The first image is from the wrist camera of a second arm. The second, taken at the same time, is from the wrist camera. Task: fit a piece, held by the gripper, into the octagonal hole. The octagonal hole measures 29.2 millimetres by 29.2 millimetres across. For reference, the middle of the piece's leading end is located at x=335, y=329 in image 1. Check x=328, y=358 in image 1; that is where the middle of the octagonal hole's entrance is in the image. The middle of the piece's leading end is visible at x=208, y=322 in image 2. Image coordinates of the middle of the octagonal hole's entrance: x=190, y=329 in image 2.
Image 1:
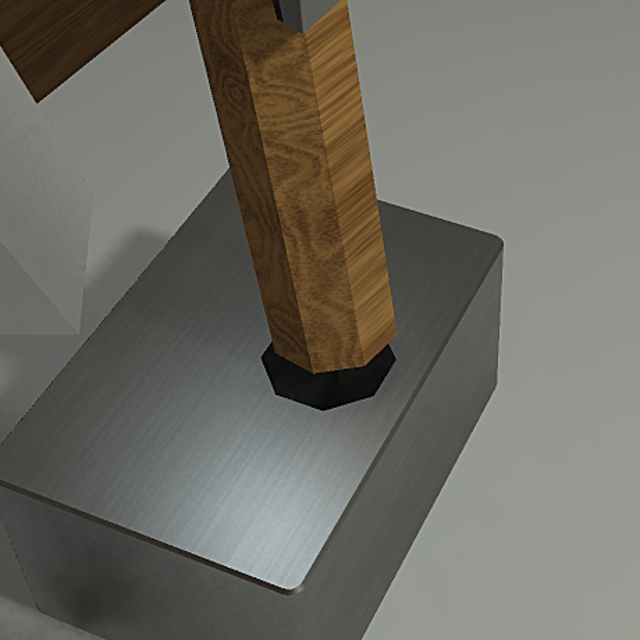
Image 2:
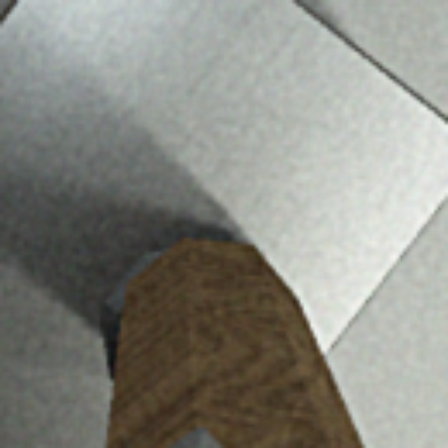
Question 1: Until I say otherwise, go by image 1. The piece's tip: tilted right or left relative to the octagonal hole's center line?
Right
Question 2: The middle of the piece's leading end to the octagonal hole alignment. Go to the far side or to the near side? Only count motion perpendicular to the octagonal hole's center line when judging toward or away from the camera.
Near side
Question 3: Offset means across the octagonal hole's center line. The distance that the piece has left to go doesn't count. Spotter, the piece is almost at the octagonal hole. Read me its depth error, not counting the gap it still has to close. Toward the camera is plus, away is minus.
-3.6 mm
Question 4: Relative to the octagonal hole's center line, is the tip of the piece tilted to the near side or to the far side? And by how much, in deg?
2.5° to the near side
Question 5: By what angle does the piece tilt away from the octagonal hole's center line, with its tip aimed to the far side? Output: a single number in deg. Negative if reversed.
-2.5
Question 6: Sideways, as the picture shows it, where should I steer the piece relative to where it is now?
Further left
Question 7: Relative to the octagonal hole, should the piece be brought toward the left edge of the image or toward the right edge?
It should be brought toward the left edge.
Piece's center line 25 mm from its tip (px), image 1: x=319, y=249
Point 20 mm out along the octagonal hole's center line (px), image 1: x=323, y=298
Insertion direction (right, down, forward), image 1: [-0.02, 0.67, 0.74]
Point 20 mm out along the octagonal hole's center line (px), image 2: x=203, y=375
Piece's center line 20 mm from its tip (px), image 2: x=214, y=362
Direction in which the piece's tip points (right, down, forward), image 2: [-0.12, -0.15, 0.98]
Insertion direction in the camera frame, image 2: [-0.19, -0.20, 0.96]
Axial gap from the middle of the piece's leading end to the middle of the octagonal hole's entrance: 0.58 cm
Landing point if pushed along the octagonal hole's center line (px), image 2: x=205, y=310
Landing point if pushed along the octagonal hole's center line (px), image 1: x=336, y=346
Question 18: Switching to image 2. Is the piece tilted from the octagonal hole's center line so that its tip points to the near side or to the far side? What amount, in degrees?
4.0° to the far side
